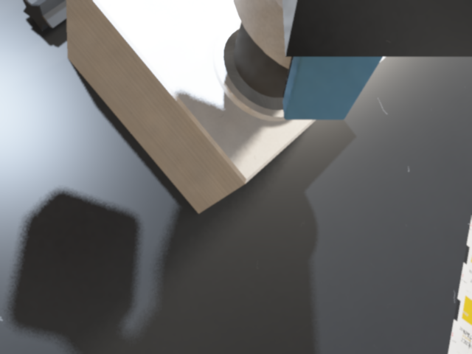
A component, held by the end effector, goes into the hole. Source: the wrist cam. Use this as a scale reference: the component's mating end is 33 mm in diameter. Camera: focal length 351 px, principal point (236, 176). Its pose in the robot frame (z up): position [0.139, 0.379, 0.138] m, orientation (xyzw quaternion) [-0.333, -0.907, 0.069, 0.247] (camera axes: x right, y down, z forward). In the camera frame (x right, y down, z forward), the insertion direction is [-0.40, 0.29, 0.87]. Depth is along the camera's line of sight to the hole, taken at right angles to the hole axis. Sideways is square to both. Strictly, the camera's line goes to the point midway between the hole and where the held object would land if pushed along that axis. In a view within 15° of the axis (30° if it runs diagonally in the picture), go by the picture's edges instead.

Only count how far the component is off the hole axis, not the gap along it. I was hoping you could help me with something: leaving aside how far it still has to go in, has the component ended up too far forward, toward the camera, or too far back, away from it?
back
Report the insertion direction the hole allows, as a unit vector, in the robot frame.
[0.00, 0.00, -1.00]
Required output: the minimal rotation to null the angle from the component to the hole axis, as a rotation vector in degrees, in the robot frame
[-2, -7, 0]
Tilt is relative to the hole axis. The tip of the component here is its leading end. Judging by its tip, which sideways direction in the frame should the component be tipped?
Left
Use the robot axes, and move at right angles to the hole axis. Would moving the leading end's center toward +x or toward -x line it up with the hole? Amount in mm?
+x, 1.3 mm
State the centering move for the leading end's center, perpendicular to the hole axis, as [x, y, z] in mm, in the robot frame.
[1.3, 0.4, 0.0]
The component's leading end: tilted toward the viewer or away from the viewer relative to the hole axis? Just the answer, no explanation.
Away
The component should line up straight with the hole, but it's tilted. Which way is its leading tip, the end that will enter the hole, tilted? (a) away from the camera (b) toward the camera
a
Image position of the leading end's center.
(271, 61)
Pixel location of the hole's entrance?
(267, 66)
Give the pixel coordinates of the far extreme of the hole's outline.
(288, 42)
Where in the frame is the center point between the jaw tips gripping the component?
(307, 25)
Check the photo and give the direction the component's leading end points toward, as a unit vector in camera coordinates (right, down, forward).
[-0.30, 0.25, 0.92]
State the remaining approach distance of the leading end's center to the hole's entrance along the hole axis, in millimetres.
1.8 mm
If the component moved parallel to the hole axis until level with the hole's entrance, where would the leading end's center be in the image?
(268, 64)
